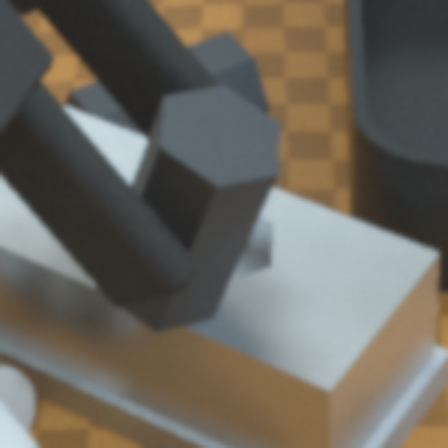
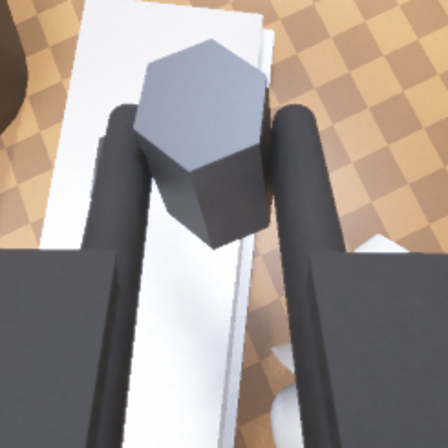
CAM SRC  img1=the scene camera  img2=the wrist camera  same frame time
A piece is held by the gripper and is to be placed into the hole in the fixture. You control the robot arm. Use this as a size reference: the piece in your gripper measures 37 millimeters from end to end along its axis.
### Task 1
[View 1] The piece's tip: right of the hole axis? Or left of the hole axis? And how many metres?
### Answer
Left, 0.0098 m

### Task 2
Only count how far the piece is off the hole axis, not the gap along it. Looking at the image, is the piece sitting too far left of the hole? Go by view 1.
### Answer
Yes

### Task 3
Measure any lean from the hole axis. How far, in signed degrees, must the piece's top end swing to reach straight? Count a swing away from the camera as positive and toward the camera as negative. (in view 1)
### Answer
+8°

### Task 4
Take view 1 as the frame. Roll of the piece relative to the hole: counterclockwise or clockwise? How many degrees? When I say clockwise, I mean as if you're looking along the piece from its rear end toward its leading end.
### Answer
0°

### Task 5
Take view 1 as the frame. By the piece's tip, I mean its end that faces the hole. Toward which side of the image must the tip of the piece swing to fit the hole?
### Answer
Right

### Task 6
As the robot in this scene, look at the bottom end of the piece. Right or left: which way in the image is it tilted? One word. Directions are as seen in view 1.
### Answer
left

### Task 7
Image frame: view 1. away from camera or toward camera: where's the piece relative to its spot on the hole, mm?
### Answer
toward camera, 12.6 mm

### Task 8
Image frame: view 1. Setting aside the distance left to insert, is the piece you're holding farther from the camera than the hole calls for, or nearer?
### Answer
Nearer
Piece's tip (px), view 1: (160, 281)
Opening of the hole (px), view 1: (216, 243)
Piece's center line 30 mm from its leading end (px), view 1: (209, 163)
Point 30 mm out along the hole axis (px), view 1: (211, 108)
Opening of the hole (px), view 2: (142, 174)
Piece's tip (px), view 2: (222, 190)
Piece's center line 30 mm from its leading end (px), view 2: (205, 120)
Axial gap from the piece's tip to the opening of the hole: 0.0036 m
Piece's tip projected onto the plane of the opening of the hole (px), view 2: (223, 190)
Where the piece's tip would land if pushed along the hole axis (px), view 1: (161, 296)

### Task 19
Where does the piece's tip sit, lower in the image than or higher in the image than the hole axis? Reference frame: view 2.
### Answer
Lower

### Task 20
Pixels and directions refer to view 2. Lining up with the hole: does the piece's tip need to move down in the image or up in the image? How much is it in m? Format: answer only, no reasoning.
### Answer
Up, 0.0030 m
